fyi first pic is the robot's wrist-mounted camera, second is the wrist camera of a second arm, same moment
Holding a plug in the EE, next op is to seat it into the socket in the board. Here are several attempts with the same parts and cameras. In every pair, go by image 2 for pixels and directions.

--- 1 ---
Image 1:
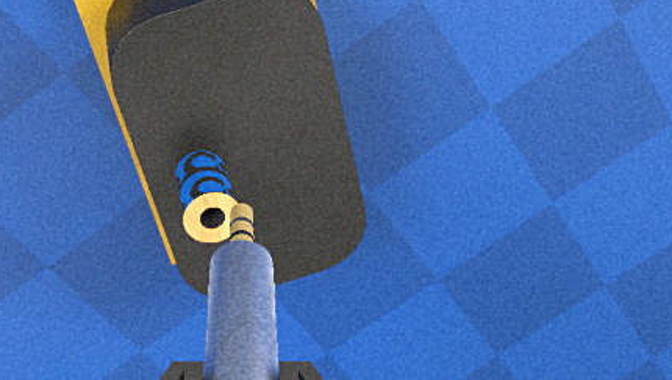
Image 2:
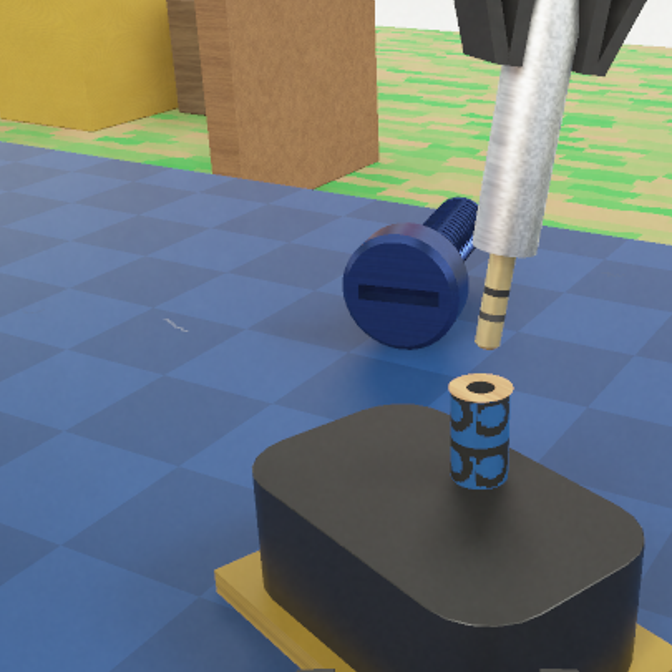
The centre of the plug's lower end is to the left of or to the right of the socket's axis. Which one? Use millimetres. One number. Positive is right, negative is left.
0.7
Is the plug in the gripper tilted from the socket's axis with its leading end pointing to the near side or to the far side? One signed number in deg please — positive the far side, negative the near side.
-5

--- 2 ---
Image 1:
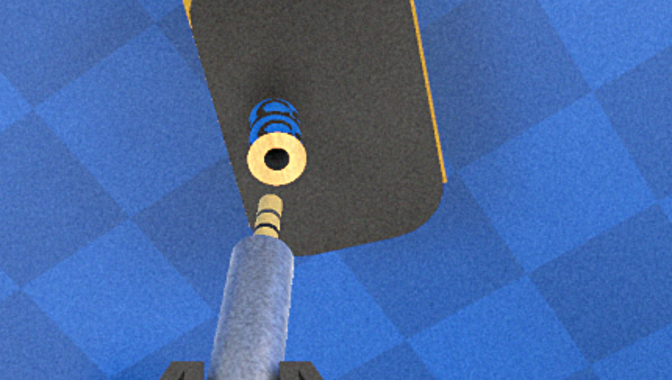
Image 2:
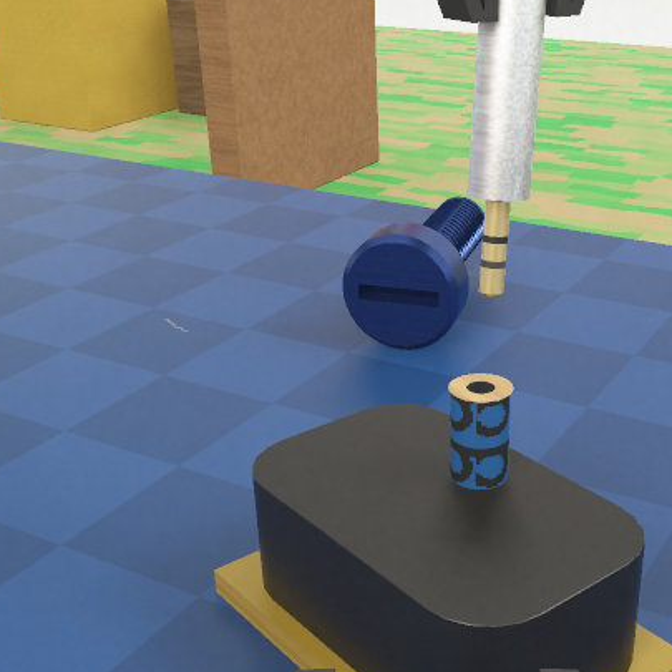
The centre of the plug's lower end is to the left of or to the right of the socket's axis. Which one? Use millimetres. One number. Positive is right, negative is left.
1.2
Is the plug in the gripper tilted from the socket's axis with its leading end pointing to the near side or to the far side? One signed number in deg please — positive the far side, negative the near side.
-8

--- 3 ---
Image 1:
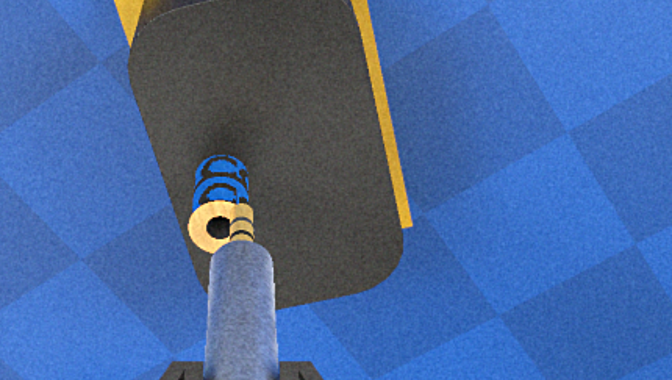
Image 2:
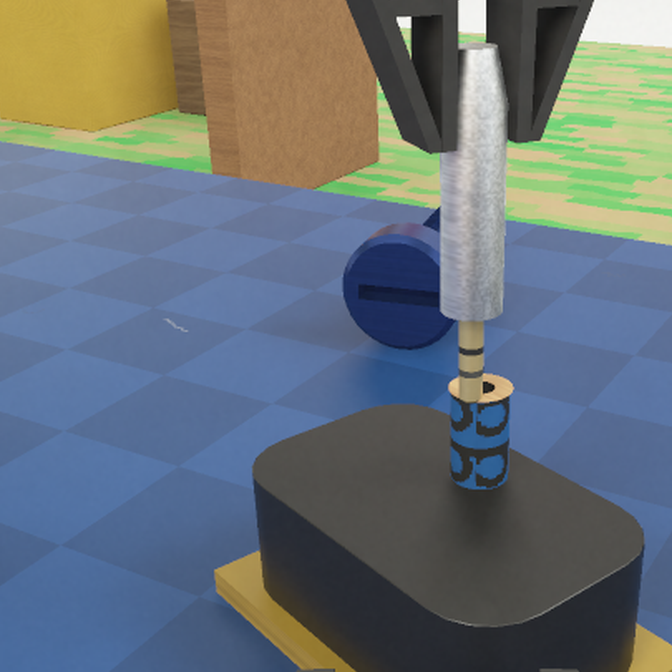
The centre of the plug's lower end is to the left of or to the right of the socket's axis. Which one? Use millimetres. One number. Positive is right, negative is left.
-1.5
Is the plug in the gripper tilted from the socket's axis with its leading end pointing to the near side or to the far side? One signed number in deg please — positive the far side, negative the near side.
0

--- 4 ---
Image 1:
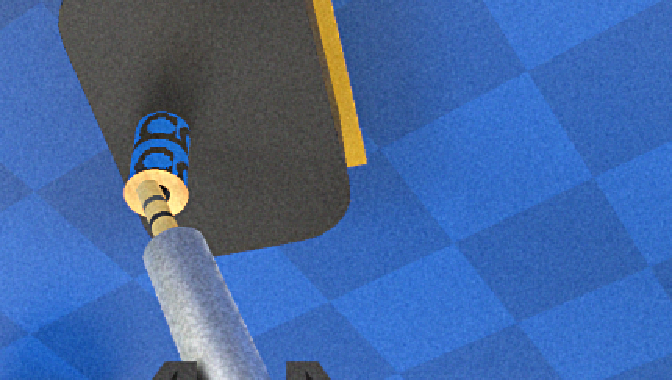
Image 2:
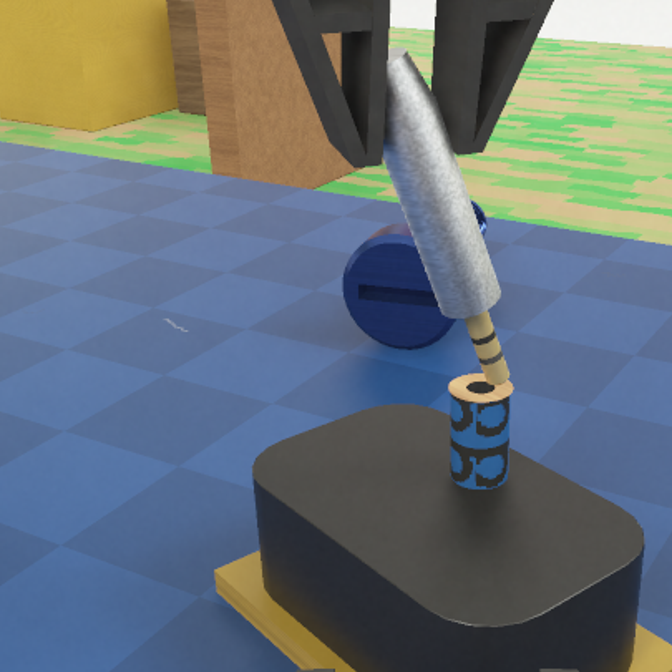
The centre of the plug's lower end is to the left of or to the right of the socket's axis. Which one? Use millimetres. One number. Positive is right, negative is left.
2.7
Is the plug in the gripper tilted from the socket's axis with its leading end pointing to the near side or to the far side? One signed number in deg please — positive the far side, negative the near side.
10
